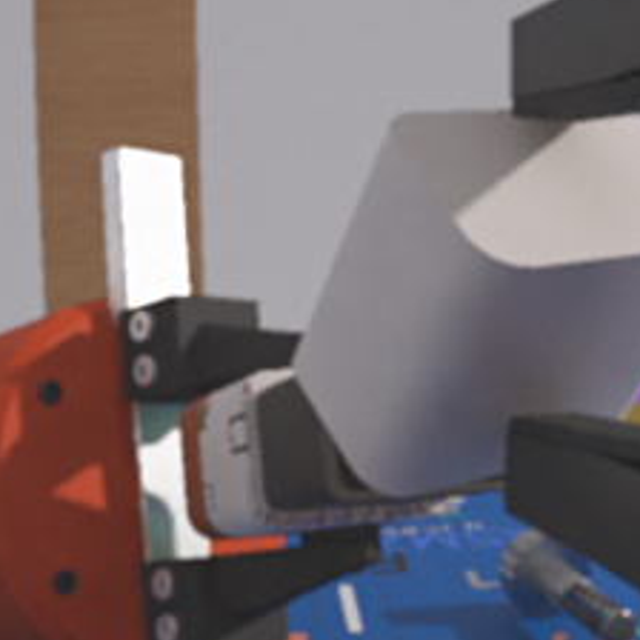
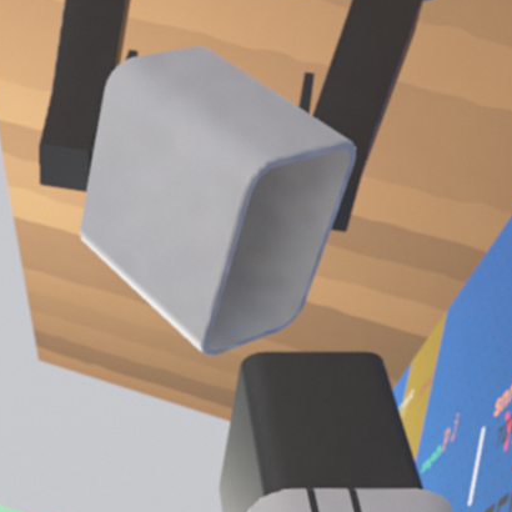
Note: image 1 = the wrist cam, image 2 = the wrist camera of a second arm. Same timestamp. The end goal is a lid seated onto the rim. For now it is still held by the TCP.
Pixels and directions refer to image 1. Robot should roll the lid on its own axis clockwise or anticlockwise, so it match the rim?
clockwise
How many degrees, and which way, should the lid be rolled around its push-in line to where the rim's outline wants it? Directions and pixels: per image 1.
10° clockwise.
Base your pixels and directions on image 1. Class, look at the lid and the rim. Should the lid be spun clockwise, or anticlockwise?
clockwise
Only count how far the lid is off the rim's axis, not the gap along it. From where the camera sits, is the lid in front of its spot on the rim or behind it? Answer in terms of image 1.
in front
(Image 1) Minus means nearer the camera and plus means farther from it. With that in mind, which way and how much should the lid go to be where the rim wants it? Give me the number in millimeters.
+10.2 mm
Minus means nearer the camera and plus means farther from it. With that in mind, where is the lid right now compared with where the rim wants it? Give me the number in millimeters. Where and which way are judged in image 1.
-10.2 mm
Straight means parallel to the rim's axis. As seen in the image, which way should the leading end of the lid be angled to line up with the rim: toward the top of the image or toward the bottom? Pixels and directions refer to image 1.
top
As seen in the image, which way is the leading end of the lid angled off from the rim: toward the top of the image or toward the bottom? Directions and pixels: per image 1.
bottom
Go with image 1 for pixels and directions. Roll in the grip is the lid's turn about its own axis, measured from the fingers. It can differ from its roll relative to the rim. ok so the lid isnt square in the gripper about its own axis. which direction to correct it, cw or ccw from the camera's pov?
cw
